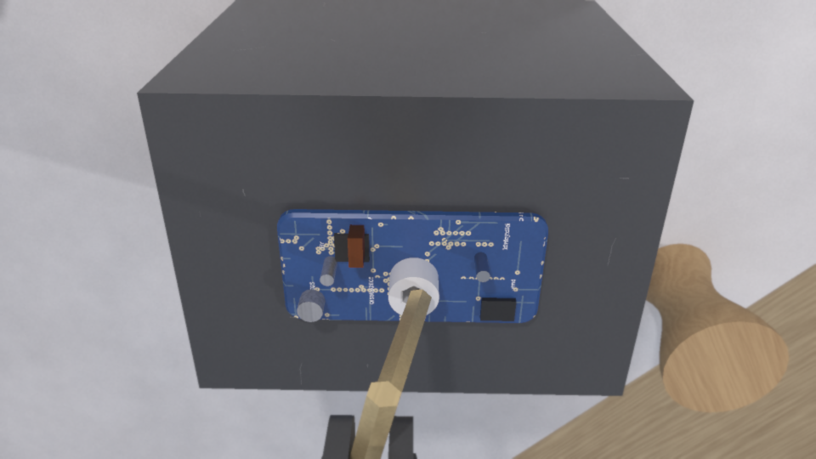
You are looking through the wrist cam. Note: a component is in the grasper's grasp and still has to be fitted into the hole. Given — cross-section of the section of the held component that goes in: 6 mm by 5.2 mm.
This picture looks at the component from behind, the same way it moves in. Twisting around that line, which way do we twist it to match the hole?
Counterclockwise.

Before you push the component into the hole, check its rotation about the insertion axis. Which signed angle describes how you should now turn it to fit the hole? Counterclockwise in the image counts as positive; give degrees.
+12.3°

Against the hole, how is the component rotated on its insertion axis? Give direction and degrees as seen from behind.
Clockwise 12.3°

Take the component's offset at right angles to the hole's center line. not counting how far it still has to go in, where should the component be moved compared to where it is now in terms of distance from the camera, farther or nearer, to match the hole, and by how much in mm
farther, 1 mm

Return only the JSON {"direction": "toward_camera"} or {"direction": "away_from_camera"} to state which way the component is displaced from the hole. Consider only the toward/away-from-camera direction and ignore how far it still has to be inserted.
{"direction": "toward_camera"}

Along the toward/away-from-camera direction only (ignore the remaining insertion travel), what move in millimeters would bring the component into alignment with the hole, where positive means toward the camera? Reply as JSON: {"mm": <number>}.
{"mm": -1}

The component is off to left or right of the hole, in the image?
Right

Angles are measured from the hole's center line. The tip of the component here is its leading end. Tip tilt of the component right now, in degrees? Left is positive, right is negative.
-11.5°
